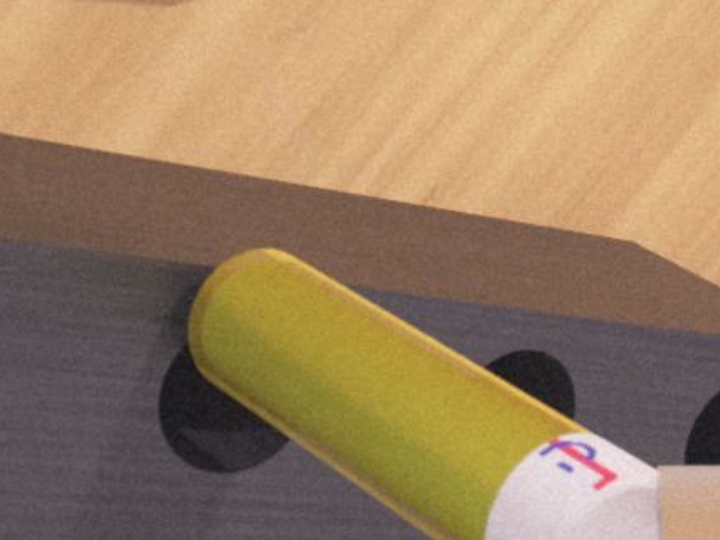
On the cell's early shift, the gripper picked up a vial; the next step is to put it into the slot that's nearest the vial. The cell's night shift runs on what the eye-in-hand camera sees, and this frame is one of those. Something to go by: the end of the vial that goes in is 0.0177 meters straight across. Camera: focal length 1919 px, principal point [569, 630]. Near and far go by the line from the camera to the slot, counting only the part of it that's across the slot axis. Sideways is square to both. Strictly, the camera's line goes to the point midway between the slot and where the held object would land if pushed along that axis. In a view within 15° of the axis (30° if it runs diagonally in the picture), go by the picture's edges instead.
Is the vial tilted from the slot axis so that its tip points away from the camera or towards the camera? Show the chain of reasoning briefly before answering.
If it were straight, the vial would be seen about 33° from end-on
It's seen about 36° from end-on
Its back end leans 36 - 33 = 3° away from the camera, so its tip points towards the camera
=> towards

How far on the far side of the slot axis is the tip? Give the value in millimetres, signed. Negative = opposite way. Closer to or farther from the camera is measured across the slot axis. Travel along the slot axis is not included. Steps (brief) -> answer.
Tip at [250, 318], slot at [236, 396]
Gap along the axis ≈ 2.4 mm
Pushed straight in, it lands at [241, 311]
Its miss has a component of 48.7 px towards the camera
Scale that way ≈ 7.07 px/mm
Offset = 48.7 / 7.07 = 6.9 mm
=> -6.9

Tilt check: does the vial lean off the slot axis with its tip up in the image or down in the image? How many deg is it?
down, 2°
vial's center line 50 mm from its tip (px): [501, 481]
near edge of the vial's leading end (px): [206, 282]
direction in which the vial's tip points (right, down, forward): [-0.62, -0.44, 0.65]
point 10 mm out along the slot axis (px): [274, 427]
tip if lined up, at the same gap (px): [245, 403]
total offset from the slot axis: 10.9 mm
